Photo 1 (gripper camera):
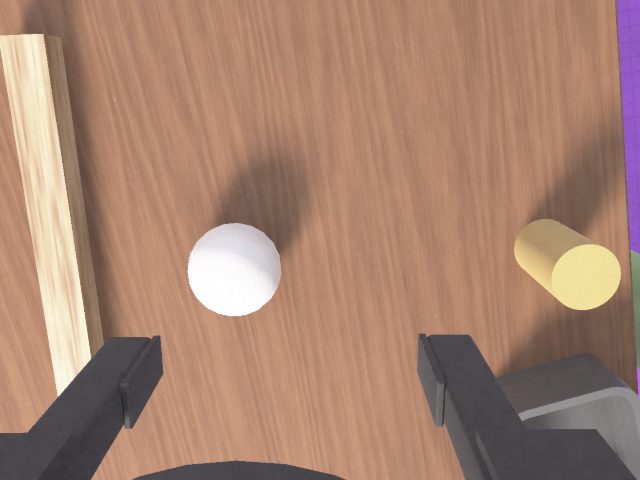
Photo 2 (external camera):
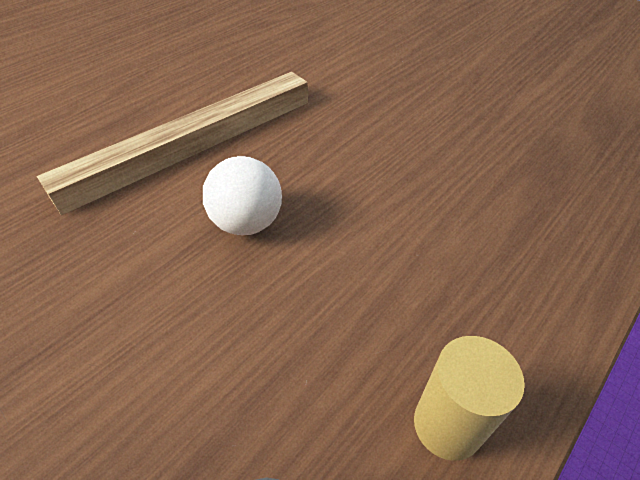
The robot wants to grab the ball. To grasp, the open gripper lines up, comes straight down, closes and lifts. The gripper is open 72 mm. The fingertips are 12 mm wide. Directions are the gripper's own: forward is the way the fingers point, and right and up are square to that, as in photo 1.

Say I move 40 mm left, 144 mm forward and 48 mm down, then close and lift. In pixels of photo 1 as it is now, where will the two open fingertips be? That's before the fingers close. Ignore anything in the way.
(166, 320) and (299, 319)

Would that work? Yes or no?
No
